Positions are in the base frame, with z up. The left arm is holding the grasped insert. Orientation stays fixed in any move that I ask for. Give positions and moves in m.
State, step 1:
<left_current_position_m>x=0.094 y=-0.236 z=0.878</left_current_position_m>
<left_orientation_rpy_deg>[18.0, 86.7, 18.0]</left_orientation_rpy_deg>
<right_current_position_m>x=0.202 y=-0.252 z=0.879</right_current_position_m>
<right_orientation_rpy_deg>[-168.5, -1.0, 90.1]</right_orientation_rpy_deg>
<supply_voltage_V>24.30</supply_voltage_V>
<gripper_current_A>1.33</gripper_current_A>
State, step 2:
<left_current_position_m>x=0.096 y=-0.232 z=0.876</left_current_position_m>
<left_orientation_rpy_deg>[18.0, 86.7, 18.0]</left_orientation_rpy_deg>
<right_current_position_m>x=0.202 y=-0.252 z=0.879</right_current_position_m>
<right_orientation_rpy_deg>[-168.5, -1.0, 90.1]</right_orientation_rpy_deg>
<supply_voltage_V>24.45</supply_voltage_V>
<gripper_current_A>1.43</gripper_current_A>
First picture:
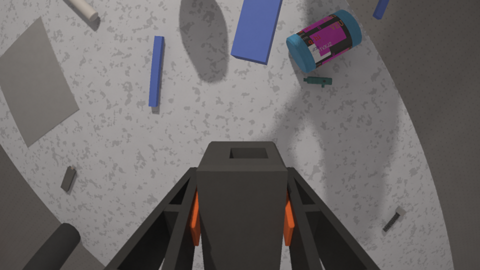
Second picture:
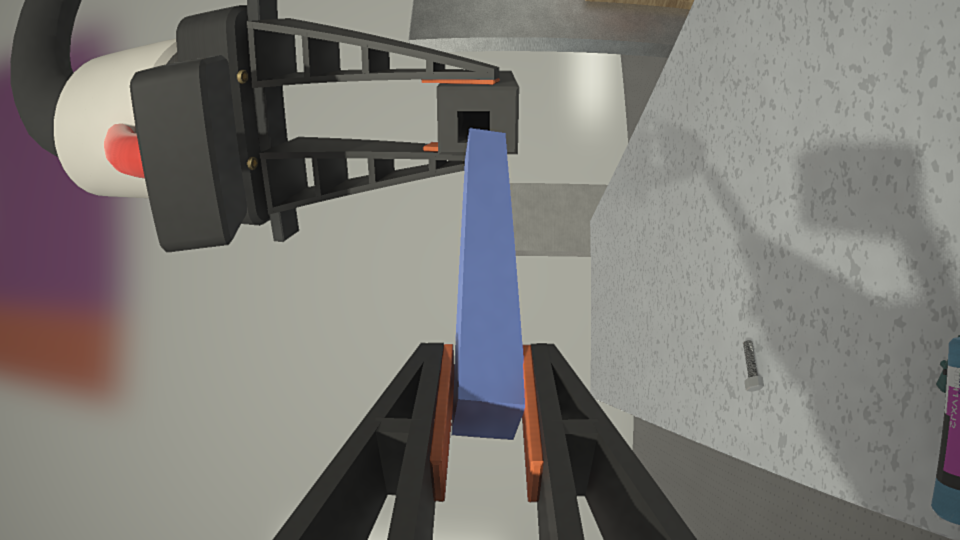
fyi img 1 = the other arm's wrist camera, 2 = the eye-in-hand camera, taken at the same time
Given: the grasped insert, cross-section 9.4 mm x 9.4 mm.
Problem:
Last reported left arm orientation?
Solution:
[18.0, 86.7, 18.0]
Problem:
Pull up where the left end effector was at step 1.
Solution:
x=0.094 y=-0.236 z=0.878
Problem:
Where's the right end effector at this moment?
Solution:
x=0.202 y=-0.252 z=0.879
